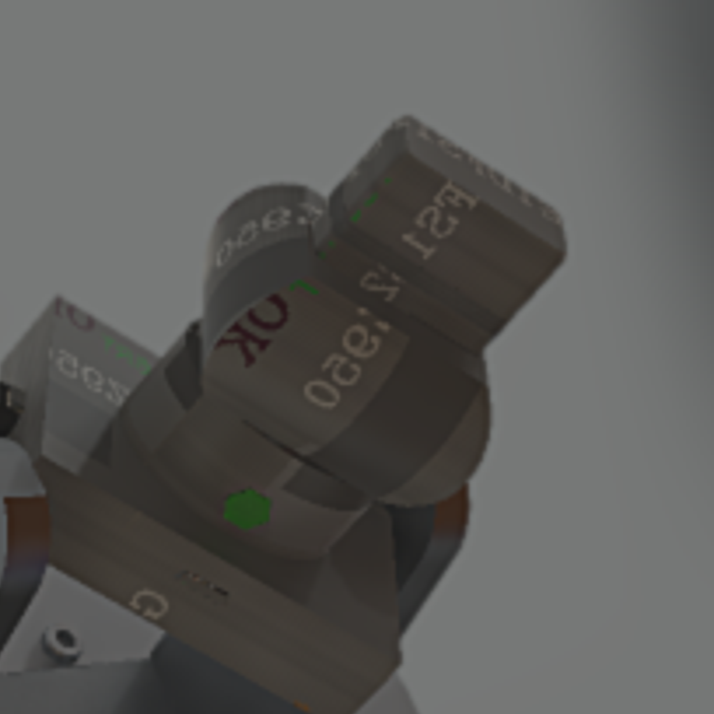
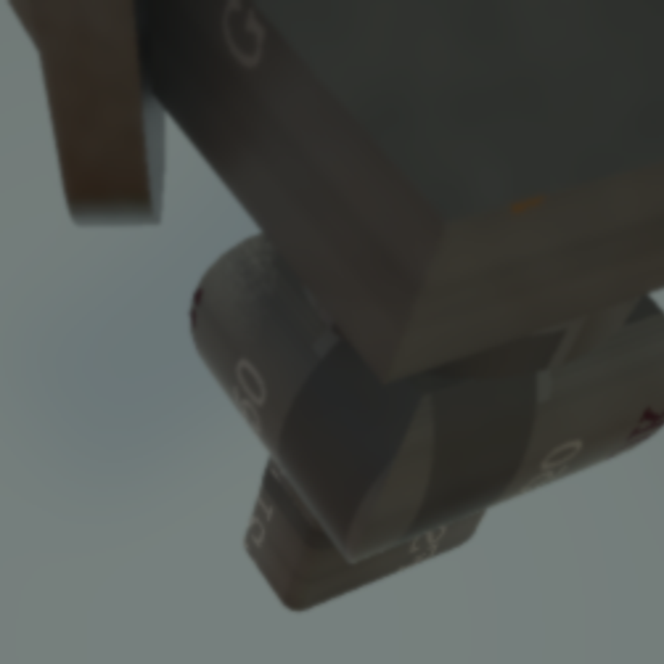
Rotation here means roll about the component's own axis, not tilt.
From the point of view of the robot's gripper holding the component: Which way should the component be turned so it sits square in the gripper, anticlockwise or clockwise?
clockwise
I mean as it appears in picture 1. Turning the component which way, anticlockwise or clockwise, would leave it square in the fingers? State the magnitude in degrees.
anticlockwise, 32 deg
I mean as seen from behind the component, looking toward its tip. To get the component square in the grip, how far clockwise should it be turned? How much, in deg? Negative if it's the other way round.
32
